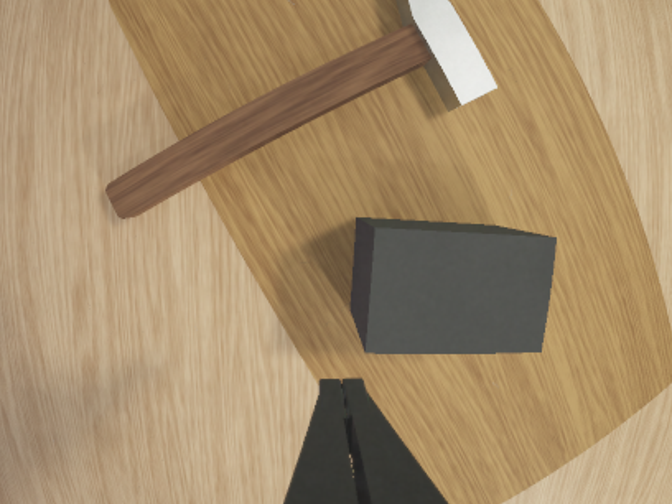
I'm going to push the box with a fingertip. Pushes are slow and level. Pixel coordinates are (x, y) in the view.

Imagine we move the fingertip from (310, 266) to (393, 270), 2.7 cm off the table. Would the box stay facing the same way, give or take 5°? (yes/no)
yes
